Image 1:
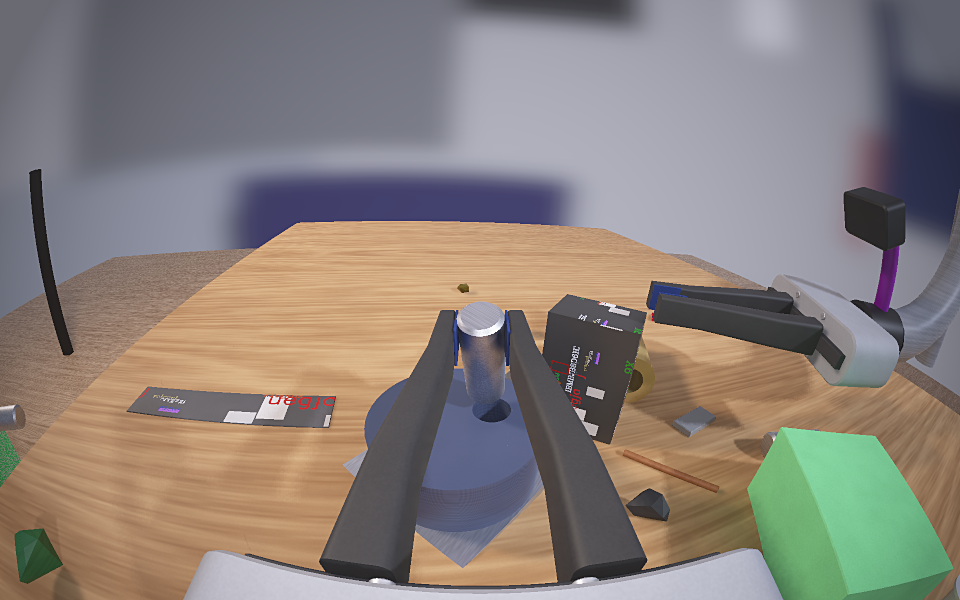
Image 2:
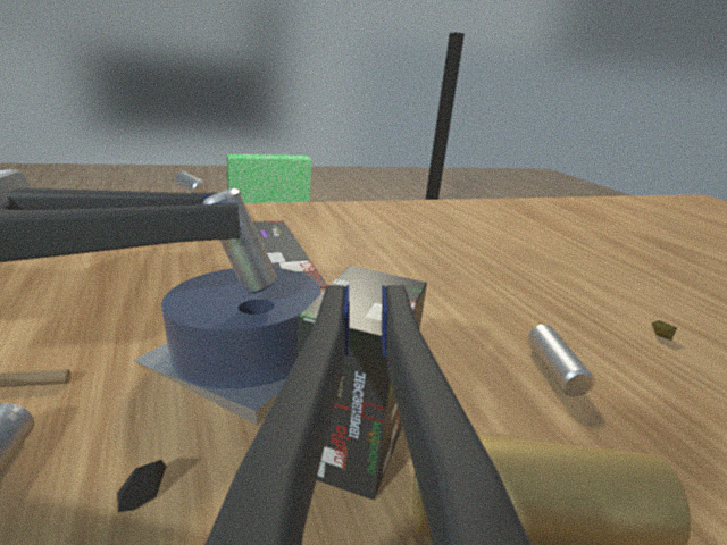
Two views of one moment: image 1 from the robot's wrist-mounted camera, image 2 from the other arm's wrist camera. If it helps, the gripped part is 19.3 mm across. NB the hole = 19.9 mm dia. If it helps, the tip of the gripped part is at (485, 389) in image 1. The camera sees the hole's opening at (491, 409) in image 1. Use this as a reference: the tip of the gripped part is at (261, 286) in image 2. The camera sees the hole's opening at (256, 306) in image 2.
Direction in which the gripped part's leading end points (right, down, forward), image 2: [0.32, 0.88, 0.35]
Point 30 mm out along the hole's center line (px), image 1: (492, 360)

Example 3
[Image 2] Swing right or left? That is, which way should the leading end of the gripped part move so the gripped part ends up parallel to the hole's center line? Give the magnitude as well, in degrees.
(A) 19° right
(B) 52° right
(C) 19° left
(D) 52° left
C

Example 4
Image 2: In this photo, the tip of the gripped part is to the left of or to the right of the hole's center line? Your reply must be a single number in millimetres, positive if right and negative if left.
4
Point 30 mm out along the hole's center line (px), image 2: (252, 254)
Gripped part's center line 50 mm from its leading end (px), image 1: (480, 321)

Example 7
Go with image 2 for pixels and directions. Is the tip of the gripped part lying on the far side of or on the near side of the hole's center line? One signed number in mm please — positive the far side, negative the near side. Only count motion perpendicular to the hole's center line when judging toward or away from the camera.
3

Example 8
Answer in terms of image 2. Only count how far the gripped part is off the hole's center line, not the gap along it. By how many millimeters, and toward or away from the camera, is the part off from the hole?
3 mm away from the camera.
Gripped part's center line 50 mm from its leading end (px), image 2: (222, 200)
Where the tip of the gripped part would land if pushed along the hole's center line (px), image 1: (485, 405)
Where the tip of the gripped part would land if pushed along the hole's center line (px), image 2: (262, 303)
